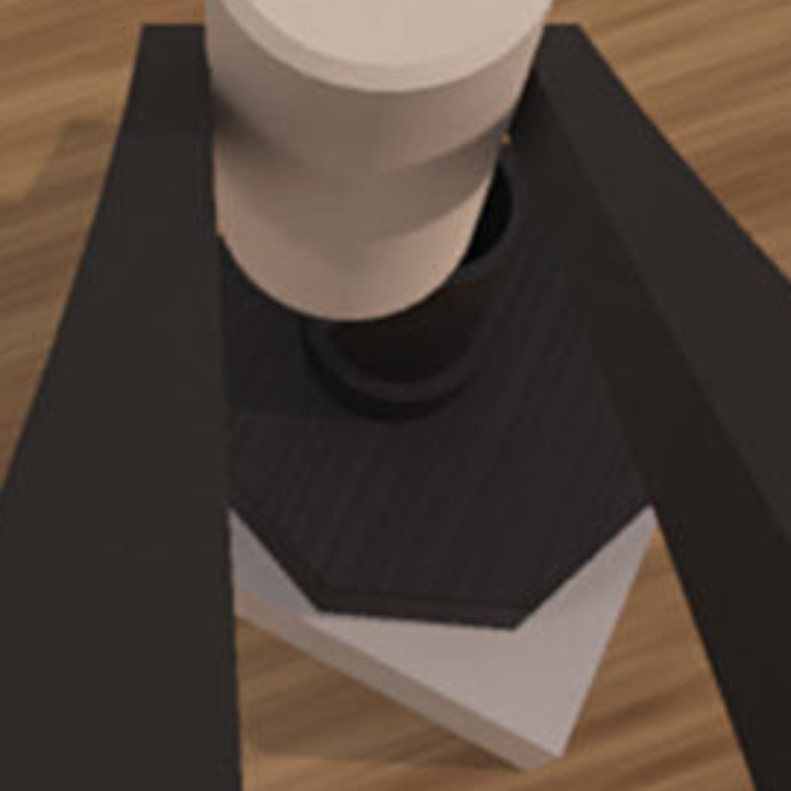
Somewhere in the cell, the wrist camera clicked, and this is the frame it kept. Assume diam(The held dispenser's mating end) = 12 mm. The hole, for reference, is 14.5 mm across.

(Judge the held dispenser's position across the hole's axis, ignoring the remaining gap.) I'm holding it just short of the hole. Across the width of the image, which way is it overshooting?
To the left.

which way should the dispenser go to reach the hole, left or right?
right

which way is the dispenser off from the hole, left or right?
left

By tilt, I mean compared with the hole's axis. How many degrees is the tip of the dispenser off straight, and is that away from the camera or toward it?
2°, away from the camera

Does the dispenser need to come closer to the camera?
No.
